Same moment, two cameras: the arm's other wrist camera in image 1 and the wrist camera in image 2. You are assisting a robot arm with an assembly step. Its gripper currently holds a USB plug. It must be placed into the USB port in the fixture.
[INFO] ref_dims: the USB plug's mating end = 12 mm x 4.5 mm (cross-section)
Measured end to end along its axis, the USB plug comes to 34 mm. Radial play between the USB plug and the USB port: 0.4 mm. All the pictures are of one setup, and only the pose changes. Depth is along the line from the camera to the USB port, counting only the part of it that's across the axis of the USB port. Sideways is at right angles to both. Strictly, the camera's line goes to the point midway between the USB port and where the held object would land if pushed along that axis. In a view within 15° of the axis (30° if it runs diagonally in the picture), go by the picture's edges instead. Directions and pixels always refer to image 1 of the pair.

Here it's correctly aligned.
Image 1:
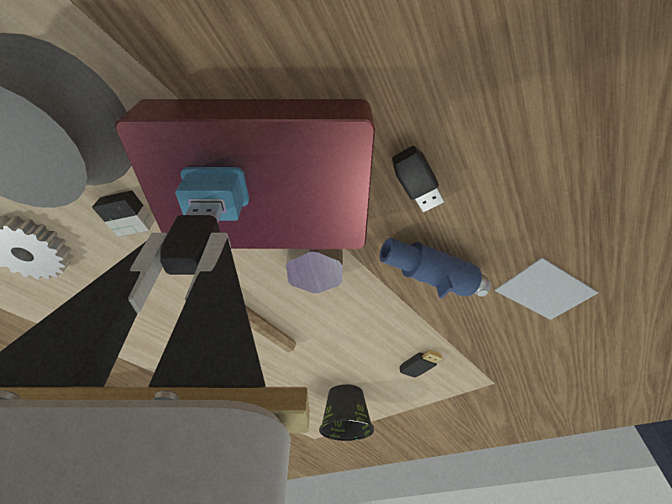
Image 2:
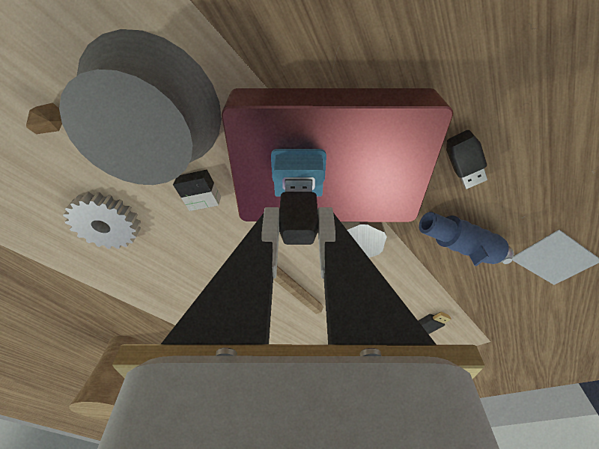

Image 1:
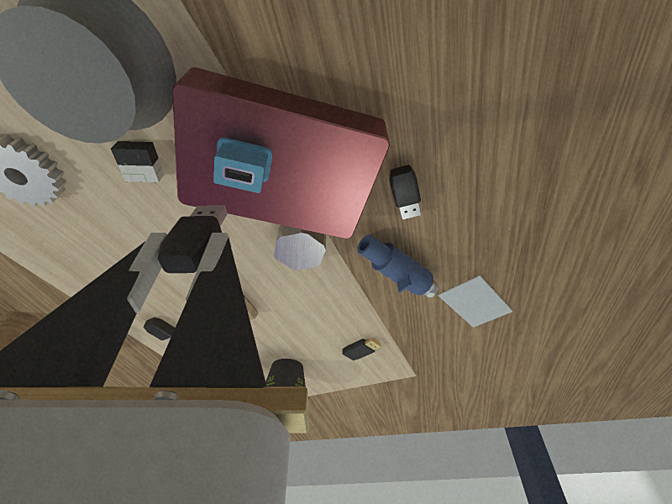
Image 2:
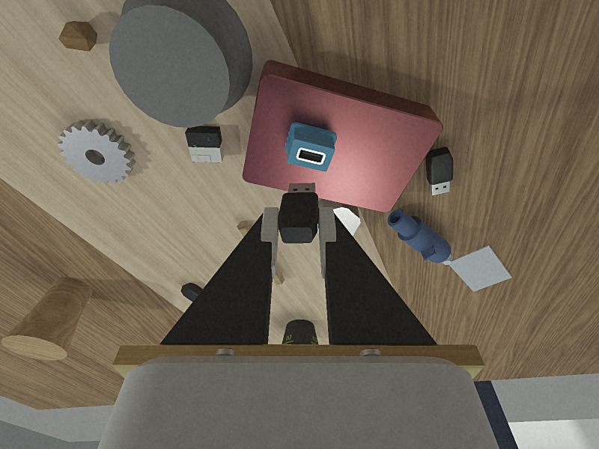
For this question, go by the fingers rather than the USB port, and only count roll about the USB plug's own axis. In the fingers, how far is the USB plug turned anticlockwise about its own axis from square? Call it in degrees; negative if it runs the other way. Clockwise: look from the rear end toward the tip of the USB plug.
4
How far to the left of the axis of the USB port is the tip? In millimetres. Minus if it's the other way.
4.5
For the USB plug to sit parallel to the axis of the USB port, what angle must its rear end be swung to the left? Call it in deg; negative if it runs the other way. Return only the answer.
-6
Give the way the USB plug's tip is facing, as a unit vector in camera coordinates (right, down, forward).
[0.08, -0.62, 0.78]
